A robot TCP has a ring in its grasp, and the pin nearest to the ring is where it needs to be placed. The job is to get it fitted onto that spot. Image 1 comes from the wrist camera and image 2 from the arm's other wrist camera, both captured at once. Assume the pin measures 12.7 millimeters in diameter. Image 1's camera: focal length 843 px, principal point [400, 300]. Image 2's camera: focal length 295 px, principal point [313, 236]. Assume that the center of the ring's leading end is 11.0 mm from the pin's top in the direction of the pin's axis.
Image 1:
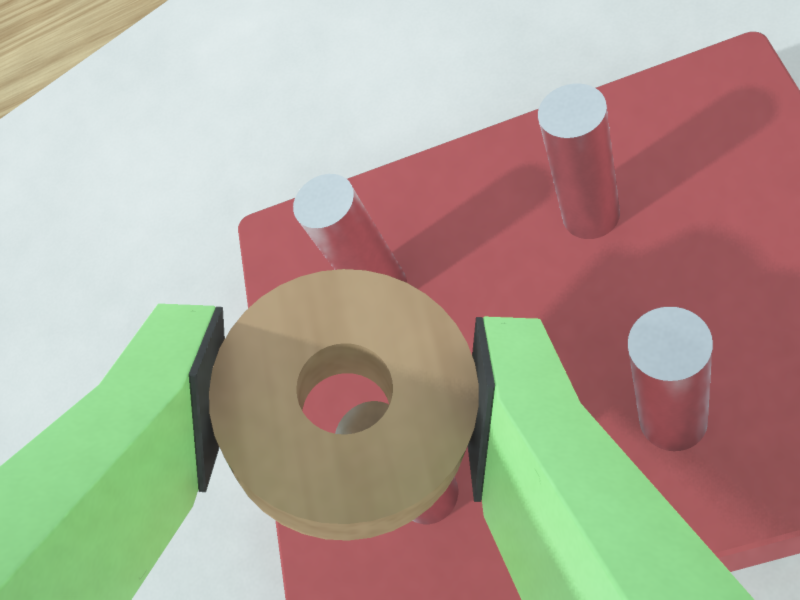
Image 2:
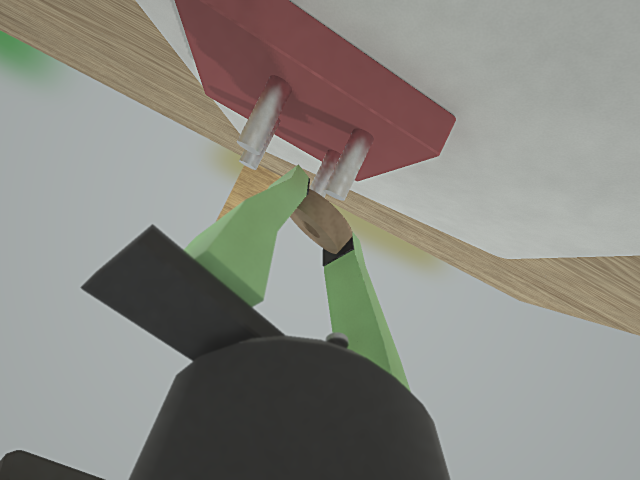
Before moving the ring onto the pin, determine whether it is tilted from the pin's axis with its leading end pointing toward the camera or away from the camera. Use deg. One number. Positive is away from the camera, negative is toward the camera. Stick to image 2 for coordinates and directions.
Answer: +10
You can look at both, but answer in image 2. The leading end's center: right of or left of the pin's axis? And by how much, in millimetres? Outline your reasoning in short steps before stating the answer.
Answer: Leading end at [325, 213], pin at [334, 195]
Gap along the axis ≈ 11.0 mm
Pushed straight on, it lands at [334, 195]
Its miss has a component of 0.1 px right
Scale that way ≈ 1.83 px/mm
Offset = 0.1 / 1.83 = 0.1 mm
=> right, 0.1 mm
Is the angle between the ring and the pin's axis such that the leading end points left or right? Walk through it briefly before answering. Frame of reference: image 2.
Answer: Leading end at [325, 213]
10 mm back along its center line: [313, 226]
If it were straight, that would be at [317, 229]
The difference has a component of 5.2 px left
At about 1.85 px/mm, that's 5.2 / 1.85 = 2.8 mm
Its tail end leans asin(2.8 / 10) = 16° that way, so its leading end points right
=> right
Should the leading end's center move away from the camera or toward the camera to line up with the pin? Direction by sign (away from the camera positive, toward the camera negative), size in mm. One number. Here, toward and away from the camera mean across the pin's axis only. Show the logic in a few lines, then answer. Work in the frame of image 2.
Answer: Image 2: leading end at [325, 213], pin at [334, 195]
Image 1: leading end at [346, 414], pin at [369, 437]
Let g be the gap along the axis, d the offset away from image 2's camera, and s the offset to the right in image 2
s ≈ 0.1 mm
In image 2 it looks 10.8 mm out along the axis: 0.98 g + 0.19 d = 10.8
In image 1 it looks 5.0 mm out along the axis: 0.44 g + 0.85 d + 0.29 s = 5.0
Solving: g = 11.0 mm, d = 0.2 mm
=> -0.2
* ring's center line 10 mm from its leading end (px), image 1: [345, 392]
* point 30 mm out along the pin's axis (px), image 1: [299, 369]
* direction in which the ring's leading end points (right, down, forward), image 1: [-0.04, 0.44, 0.90]
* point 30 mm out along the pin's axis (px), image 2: [309, 244]
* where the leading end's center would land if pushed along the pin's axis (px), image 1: [369, 436]
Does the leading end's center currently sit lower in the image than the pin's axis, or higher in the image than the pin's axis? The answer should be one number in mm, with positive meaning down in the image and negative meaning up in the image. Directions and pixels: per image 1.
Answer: -0.1
